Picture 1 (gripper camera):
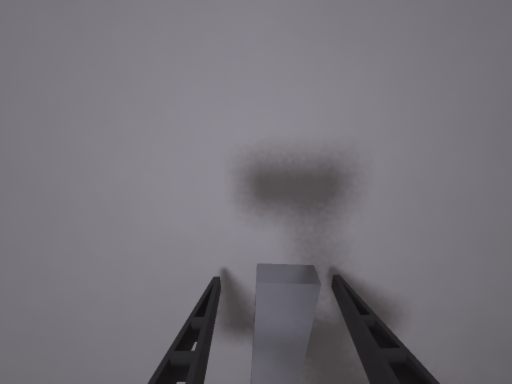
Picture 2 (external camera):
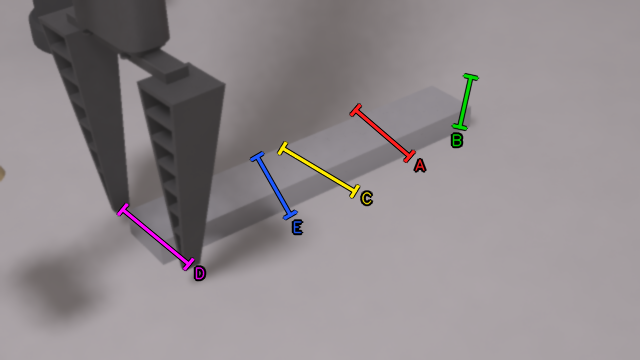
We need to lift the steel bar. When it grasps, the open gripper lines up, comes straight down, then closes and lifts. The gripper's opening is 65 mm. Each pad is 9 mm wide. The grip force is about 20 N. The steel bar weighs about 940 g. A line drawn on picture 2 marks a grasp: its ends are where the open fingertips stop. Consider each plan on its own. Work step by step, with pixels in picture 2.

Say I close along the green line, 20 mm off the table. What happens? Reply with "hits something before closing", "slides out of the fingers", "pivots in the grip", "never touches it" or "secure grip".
Open fingertips: [459, 127] and [470, 76]
Way in: clear.
Between the pads: nothing. They close 5 mm short of it.
Answer: never touches it

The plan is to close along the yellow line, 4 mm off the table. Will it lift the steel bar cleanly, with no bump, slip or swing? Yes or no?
Open fingertips: [282, 148] and [354, 191]
Way in: clear.
The fingers overlap it by 10 mm from their tips.
Width at the pads: 37 mm
Once gripped, the pads press on it about 5° from head-on.
Weight: about 940 g
Center of mass: [312, 165], 3 mm horizontally from the middle of where it's gripped
The pads can hold that.
Answer: Yes
